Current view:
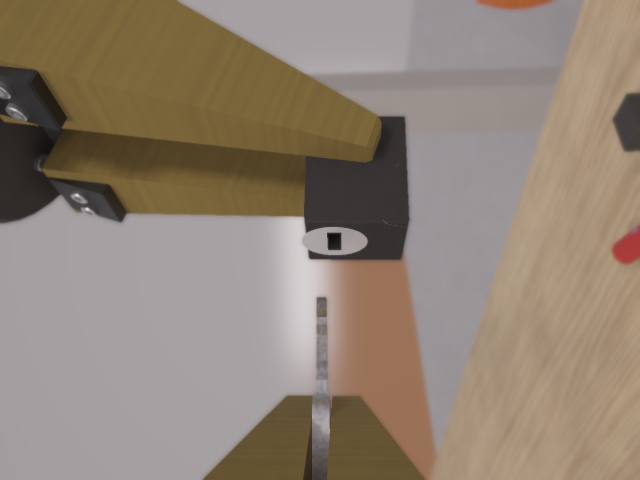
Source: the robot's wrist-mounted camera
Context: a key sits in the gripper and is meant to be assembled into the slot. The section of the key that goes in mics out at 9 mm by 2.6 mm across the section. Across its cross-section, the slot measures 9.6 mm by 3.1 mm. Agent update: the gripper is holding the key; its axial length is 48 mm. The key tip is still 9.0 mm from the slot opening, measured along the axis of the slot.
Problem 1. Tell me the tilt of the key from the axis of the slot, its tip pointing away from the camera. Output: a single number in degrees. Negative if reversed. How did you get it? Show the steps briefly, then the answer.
If it were straight, the key would be seen about 70° from end-on
It's seen about 73° from end-on
Its rear end leans 73 - 70 = 3° away from the camera, so its tip points toward the camera
=> -3
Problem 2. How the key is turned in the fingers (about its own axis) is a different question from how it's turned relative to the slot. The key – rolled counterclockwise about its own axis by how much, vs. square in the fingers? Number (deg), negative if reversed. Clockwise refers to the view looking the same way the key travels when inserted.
0
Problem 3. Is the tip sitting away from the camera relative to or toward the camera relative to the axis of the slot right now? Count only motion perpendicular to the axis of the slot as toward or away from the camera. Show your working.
Tip at (321, 298), slot at (334, 241)
Gap along the axis ≈ 9.0 mm
Pushed straight in, it lands at (322, 263)
Its miss has a component of 22.3 px away from the camera
Scale that way ≈ 1.73 px/mm
Offset = 22.3 / 1.73 = 12.9 mm
=> Away
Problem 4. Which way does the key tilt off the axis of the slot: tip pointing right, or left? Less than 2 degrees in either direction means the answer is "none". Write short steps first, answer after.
Tip at (321, 298)
30 mm back along its center line: (322, 428)
If it were straight, that would be at (319, 427)
The difference has a component of 3.3 px right
At about 4.54 px/mm, that's 3.3 / 4.54 = 0.7 mm
Its rear end leans asin(0.7 / 30) = 1° that way, so its tip points left
=> none
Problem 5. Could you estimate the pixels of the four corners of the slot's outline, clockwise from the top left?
(326, 232), (341, 232), (341, 250), (327, 250)
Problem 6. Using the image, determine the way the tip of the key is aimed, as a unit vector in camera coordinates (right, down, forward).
[-0.01, -0.93, 0.38]
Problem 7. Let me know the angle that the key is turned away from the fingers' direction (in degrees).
53
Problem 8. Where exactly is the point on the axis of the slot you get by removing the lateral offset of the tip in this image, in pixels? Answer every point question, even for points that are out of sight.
(333, 278)
